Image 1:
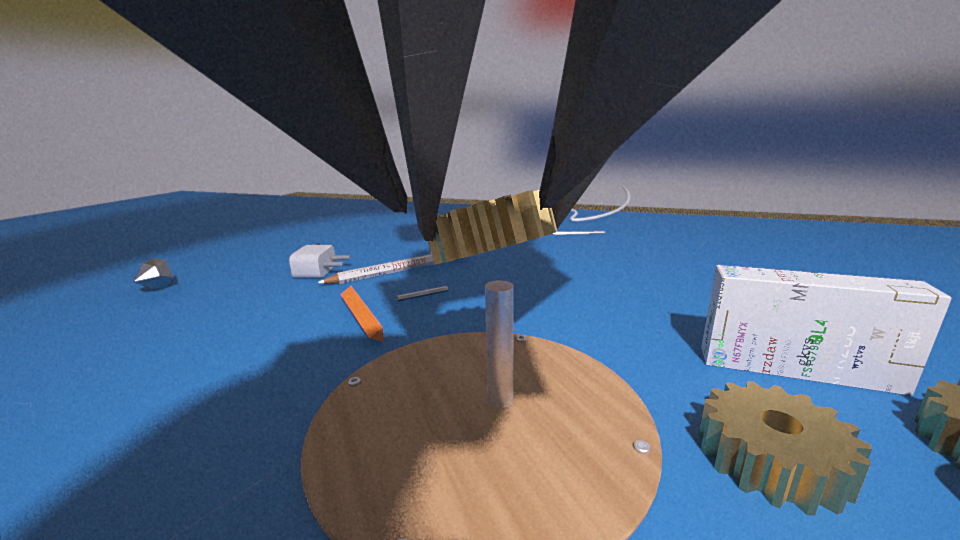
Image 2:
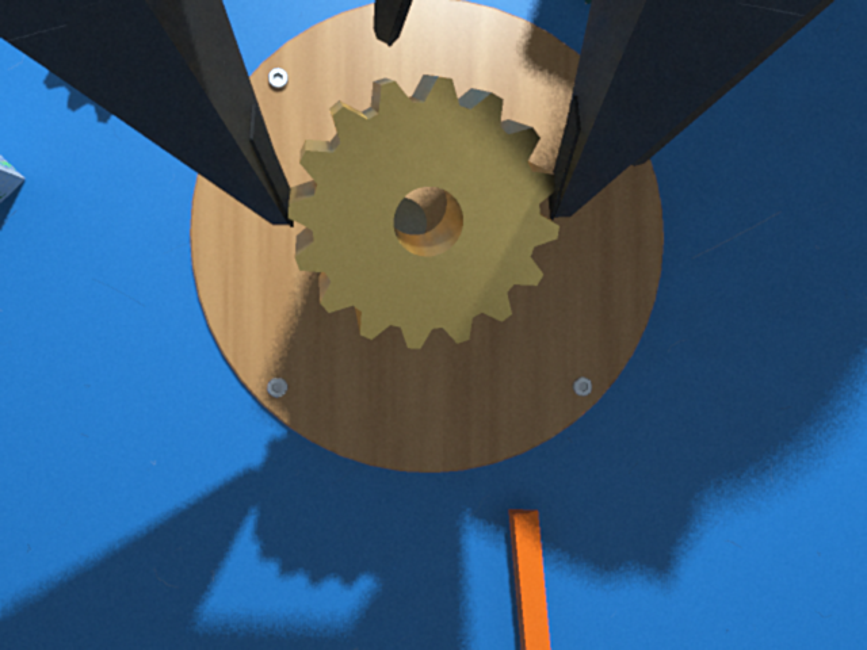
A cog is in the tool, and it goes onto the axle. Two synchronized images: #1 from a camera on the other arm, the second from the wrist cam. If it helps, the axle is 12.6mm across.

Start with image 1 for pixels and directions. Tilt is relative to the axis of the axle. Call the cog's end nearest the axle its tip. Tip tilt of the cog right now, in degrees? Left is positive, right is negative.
-14°
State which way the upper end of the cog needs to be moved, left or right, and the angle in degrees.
Right, 14 degrees
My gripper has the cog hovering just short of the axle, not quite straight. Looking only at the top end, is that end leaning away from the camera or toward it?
Away from the camera.
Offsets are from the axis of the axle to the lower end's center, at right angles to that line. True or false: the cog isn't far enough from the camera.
True
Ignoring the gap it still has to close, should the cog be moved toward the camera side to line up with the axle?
No
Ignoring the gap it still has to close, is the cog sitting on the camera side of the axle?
Yes
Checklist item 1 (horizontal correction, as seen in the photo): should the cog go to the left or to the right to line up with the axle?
Right
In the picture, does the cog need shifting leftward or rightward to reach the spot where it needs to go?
It needs shifting rightward.
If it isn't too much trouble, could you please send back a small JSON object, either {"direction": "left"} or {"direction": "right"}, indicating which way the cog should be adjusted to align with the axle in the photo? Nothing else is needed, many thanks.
{"direction": "right"}
